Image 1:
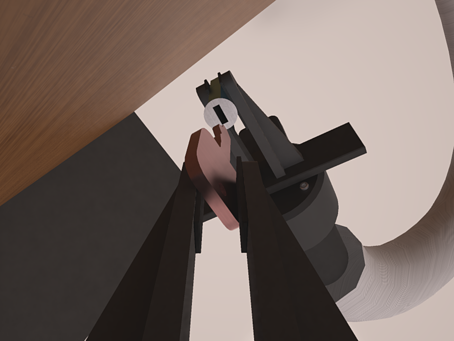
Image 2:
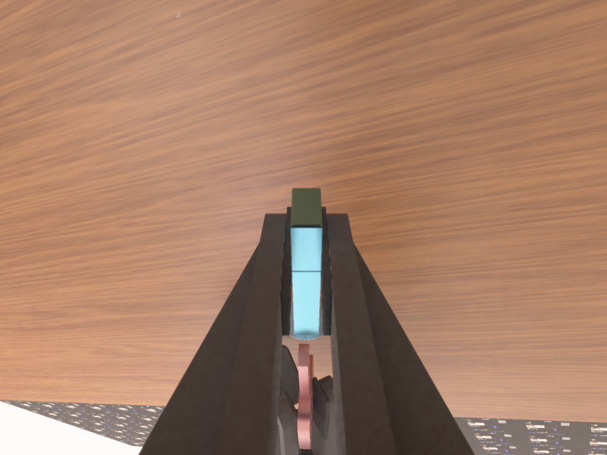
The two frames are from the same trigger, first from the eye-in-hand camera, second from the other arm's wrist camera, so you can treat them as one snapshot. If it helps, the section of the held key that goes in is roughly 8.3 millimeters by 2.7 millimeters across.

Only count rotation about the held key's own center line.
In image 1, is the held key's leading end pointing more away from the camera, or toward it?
Away
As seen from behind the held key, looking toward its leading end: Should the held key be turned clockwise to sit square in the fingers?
Yes
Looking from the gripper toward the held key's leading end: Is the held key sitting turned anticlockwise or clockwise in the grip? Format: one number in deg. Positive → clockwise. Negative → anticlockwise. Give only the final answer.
-31
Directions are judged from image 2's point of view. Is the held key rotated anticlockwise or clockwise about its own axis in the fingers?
Clockwise
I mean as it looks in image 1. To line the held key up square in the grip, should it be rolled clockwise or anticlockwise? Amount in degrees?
31° clockwise
